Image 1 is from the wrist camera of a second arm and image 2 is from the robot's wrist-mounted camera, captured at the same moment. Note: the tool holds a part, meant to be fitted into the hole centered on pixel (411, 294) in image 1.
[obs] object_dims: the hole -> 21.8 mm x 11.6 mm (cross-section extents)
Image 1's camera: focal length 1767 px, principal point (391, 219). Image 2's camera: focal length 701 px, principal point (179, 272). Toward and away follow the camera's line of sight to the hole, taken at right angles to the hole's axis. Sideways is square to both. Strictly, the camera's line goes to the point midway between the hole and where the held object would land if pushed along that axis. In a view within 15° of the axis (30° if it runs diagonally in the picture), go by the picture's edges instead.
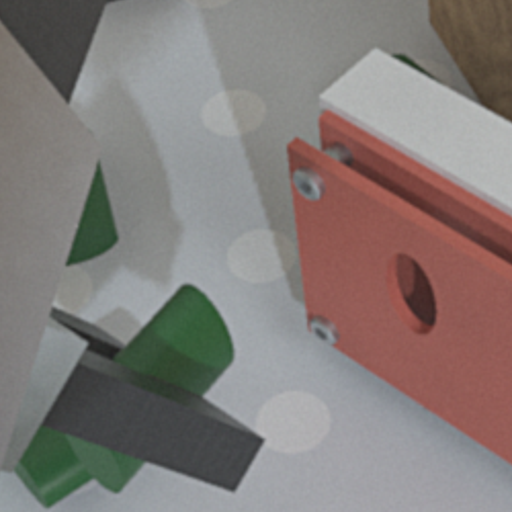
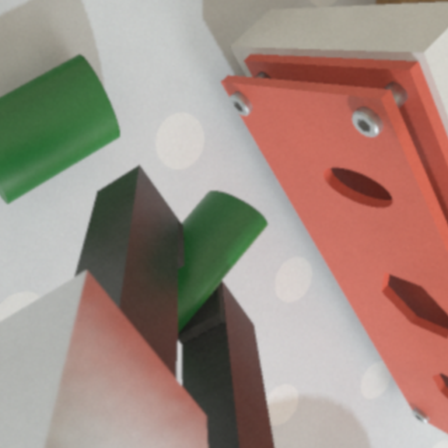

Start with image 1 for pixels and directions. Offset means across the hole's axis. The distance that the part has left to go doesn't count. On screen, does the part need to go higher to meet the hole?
No
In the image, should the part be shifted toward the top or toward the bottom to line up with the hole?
Toward the bottom
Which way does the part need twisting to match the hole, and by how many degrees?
Clockwise, 9°
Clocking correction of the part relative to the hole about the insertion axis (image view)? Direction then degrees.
CW 9 deg
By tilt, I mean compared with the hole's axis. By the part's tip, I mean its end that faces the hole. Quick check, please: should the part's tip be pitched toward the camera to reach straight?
Yes
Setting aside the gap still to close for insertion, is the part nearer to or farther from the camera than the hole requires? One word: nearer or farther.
farther
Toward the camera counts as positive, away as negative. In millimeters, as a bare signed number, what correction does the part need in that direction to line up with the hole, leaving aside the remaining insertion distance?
7
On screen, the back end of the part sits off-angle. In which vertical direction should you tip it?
Up
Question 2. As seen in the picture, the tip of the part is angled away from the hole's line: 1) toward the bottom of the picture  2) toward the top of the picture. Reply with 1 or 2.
2
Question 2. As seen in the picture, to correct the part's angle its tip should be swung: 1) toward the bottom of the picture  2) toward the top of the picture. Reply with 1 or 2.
1
